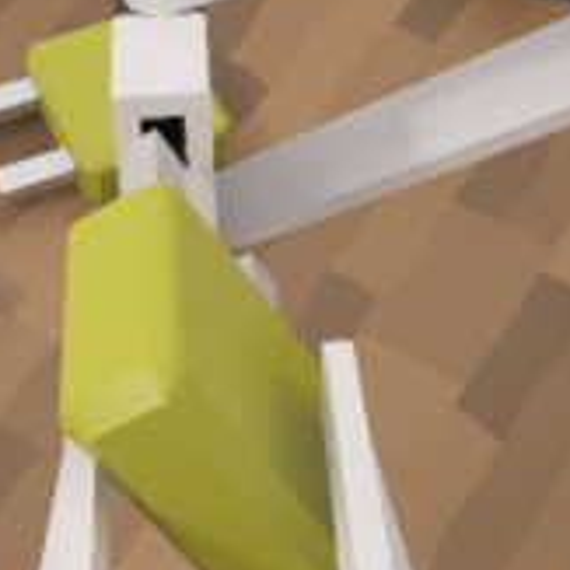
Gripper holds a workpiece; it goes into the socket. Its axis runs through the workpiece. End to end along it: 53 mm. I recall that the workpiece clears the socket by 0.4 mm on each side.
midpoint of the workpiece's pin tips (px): [204, 215]
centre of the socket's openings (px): [169, 216]
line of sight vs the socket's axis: 36°
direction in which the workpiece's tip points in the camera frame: [-0.05, -0.68, 0.73]
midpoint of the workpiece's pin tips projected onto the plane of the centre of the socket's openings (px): [203, 192]

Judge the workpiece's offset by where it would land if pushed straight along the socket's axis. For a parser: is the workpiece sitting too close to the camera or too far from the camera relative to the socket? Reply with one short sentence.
It is too close to the camera.

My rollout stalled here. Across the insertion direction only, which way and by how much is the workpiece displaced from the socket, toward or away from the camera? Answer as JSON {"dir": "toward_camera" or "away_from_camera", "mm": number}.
{"dir": "toward_camera", "mm": 4}

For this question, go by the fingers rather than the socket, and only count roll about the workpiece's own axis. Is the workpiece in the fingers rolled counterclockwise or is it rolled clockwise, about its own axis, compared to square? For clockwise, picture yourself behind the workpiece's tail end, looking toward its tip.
counterclockwise

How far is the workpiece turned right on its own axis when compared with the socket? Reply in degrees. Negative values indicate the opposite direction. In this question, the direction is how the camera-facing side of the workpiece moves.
-30
